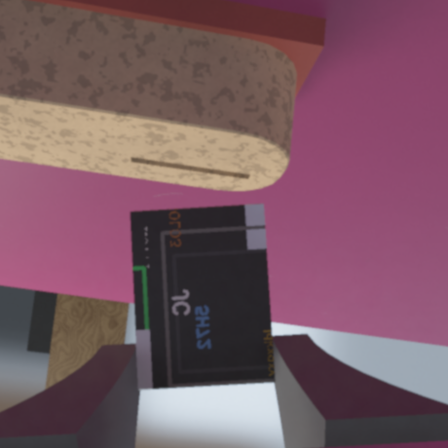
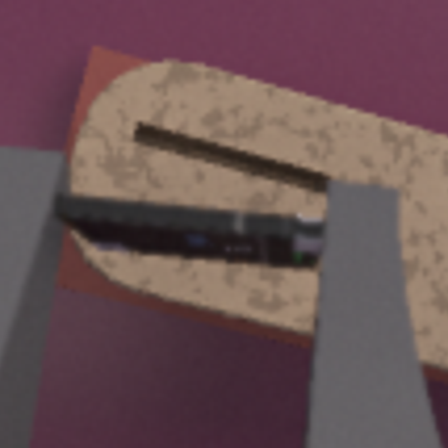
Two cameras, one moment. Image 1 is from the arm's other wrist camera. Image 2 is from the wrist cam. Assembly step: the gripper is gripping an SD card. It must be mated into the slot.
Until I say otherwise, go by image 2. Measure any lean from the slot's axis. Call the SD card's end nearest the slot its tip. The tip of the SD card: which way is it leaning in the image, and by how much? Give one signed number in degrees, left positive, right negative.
-8°

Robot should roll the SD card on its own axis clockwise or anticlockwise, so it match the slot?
clockwise

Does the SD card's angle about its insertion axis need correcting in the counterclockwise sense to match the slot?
No.

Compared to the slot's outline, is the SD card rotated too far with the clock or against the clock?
against

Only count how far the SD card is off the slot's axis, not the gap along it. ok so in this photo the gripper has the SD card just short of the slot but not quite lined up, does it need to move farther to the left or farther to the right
farther to the right

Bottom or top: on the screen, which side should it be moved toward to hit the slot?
top

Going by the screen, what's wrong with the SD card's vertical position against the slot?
It's low

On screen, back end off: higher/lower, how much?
Higher, 4°

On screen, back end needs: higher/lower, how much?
Lower, 4°

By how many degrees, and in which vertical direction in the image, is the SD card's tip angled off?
4° down
